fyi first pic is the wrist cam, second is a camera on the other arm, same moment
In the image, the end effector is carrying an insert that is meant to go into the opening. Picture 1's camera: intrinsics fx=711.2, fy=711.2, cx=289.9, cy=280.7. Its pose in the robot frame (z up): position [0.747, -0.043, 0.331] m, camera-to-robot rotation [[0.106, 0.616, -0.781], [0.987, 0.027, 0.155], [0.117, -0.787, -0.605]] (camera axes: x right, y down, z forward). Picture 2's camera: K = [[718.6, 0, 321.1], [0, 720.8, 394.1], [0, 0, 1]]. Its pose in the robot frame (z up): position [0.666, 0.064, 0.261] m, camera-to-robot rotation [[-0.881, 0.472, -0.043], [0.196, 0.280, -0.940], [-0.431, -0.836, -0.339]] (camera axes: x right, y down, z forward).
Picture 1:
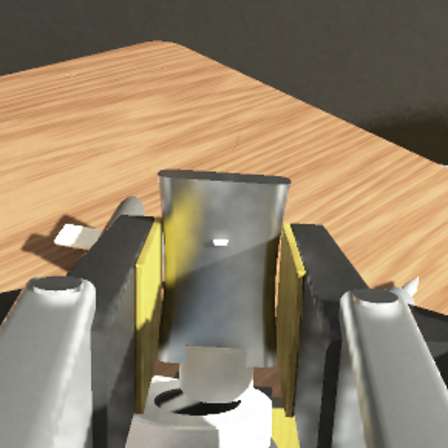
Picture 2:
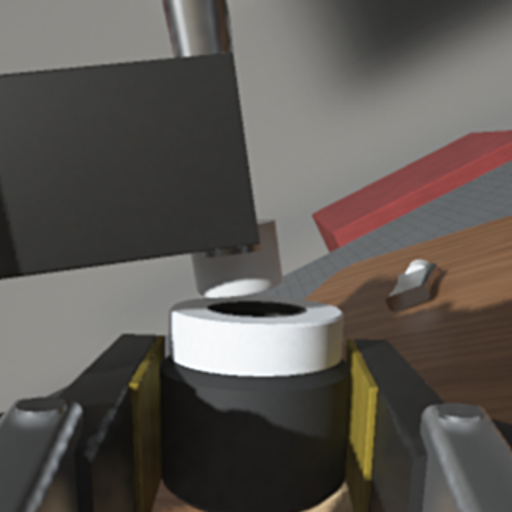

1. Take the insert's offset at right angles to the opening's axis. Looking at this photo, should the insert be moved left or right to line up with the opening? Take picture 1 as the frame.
It should be moved left.
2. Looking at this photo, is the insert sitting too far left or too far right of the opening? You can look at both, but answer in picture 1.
It's sitting too far right.
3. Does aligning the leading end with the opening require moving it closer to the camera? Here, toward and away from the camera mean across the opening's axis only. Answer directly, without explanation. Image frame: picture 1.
no
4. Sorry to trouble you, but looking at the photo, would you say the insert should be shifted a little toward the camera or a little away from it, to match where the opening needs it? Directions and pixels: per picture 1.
away
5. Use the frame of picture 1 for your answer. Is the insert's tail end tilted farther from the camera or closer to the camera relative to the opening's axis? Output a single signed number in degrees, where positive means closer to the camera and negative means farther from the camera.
9.1
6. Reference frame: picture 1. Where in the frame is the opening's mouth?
(197, 400)
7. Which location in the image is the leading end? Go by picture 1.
(216, 386)
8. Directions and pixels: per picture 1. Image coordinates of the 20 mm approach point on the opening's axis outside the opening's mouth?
(201, 283)
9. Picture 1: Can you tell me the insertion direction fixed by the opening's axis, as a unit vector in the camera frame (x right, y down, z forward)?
[-0.05, 0.99, 0.16]
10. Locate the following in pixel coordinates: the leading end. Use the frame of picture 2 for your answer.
(240, 288)
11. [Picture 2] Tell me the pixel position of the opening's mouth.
(257, 308)
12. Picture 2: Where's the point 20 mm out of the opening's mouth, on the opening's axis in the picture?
(259, 164)
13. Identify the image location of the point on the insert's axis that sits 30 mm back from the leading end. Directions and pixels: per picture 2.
(205, 54)
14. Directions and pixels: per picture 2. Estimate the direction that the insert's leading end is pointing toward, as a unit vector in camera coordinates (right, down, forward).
[0.12, 0.95, 0.30]
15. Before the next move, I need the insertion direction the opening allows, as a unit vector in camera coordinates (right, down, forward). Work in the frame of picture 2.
[-0.04, 0.96, 0.28]
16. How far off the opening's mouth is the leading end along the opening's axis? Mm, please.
3 mm
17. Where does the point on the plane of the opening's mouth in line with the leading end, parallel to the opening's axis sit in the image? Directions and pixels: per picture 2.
(240, 311)
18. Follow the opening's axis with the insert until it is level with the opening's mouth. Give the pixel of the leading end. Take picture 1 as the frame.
(215, 405)
